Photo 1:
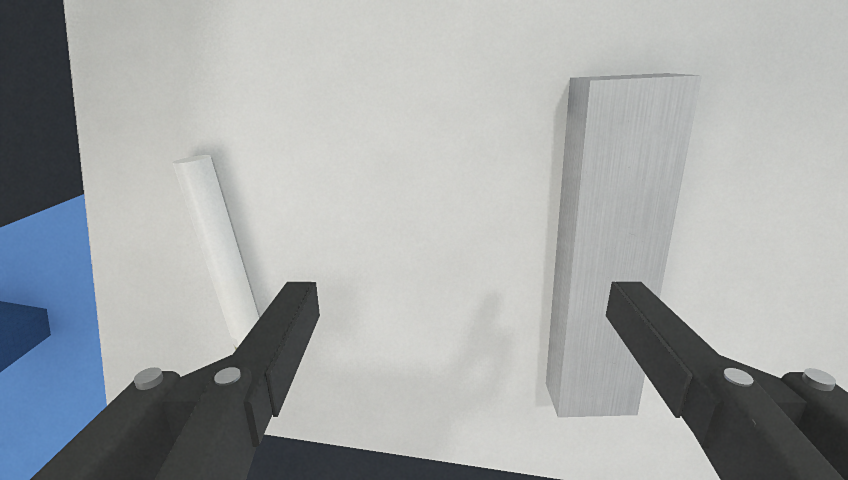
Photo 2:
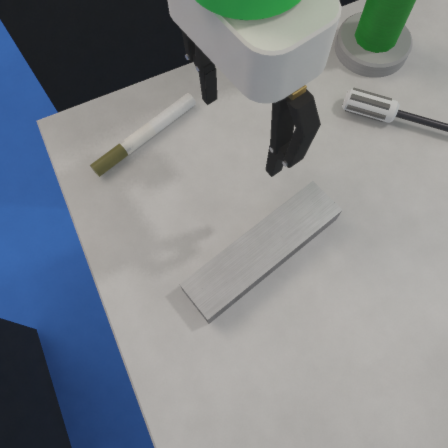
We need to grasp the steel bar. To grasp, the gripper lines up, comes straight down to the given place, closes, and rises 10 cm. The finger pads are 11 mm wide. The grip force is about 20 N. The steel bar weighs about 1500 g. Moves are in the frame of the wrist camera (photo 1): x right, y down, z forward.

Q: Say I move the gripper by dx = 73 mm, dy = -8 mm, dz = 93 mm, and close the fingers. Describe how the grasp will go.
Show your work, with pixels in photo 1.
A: Open fingertips: [508, 258] and [675, 257]
Their height above the table: 8 mm
Way in: clear.
The fingers overlap it by 18 mm from their tips.
Width at the pads: 42 mm
Once gripped, the pads press on it head-on.
Weight: about 1500 g
Center of mass: [607, 262], 1 mm horizontally from the middle of where it's gripped
The pads can hold that.
Answer: It's held firmly, and lifts cleanly.

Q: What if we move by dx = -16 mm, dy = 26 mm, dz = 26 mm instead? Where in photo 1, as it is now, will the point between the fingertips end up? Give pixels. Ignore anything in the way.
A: [410, 362]

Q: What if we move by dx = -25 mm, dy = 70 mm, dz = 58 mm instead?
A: [391, 446]

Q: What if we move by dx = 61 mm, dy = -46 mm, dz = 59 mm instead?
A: [595, 170]

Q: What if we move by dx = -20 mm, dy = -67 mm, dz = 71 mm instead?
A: [403, 128]

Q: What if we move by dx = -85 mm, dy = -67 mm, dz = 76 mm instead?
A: [263, 131]

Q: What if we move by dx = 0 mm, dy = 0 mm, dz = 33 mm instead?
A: [454, 286]

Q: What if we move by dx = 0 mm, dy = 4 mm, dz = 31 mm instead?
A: [455, 299]
